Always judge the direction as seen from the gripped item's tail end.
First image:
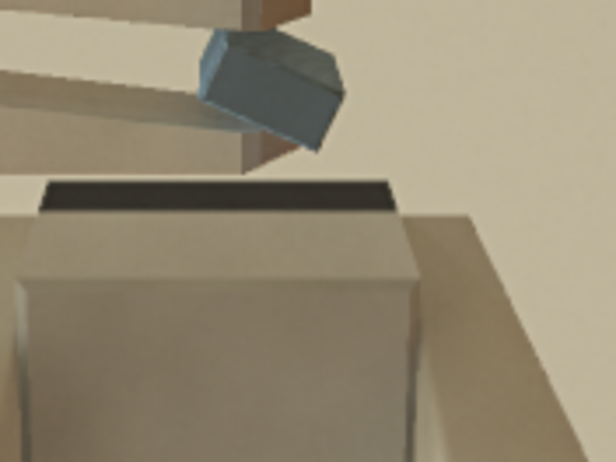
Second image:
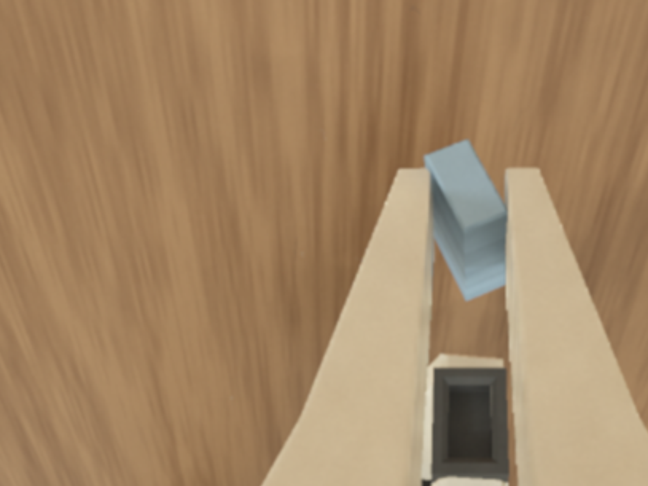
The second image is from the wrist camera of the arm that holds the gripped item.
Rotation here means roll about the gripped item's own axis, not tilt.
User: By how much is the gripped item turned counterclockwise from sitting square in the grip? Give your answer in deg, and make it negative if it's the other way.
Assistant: 25
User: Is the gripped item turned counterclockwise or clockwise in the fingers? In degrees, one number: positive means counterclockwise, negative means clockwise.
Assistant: 25
